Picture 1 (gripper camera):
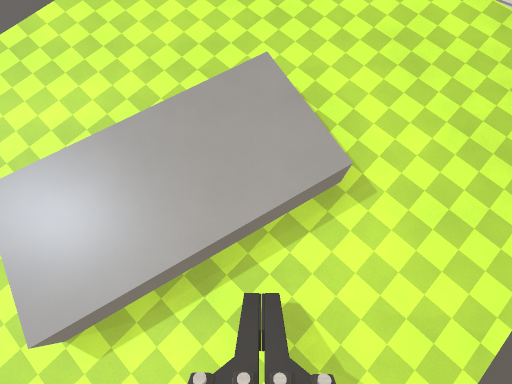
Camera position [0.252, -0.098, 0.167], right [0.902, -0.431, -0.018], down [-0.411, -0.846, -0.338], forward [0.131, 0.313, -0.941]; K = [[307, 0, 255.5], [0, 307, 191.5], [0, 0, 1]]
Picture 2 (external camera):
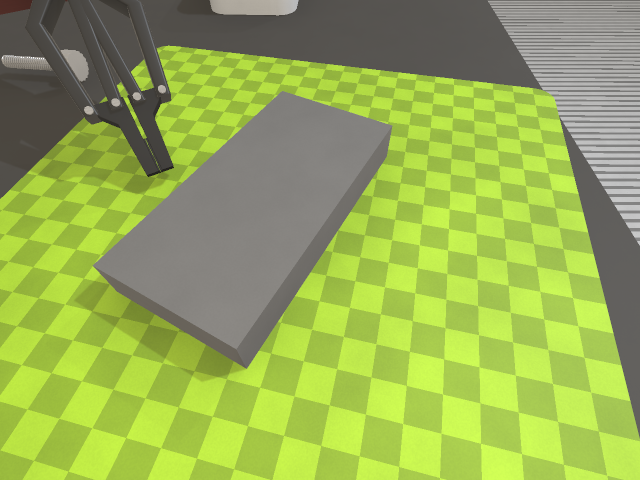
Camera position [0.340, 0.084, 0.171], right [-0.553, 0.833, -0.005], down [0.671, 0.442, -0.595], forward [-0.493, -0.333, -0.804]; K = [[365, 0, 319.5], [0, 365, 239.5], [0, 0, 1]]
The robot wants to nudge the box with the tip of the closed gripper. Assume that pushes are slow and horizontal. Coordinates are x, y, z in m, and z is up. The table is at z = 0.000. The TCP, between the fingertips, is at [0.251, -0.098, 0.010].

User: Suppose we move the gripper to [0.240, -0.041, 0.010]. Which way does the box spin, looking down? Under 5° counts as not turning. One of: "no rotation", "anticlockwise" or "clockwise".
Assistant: no rotation
